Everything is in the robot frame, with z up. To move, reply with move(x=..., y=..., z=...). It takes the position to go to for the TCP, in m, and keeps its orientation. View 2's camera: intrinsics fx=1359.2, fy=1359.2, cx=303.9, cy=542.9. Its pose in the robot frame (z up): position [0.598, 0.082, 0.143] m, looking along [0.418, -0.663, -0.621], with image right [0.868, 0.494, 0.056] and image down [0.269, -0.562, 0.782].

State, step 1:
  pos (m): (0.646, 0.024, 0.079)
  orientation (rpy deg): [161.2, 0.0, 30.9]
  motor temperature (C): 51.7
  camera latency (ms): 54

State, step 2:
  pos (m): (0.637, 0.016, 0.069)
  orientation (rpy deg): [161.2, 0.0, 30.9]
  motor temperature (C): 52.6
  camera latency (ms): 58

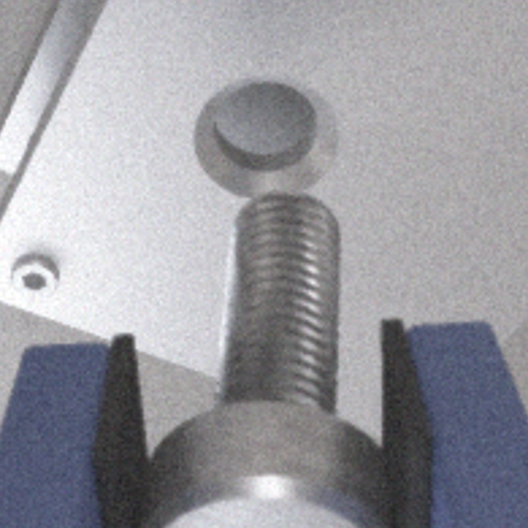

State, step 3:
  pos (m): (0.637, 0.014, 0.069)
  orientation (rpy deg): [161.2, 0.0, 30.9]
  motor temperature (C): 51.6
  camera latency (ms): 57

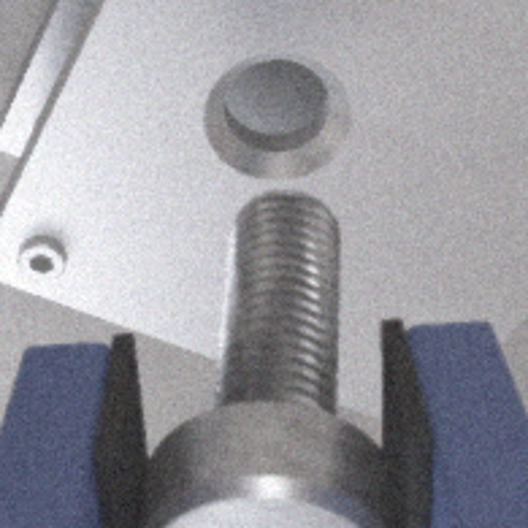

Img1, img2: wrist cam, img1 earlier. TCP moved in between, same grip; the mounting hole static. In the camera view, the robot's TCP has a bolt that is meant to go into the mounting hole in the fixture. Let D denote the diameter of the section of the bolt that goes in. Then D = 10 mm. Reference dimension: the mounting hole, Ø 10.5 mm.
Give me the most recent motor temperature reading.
51.6 C
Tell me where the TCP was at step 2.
(0.637, 0.016, 0.069)
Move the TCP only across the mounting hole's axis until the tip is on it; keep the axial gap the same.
move(x=0.637, y=0.014, z=0.069)
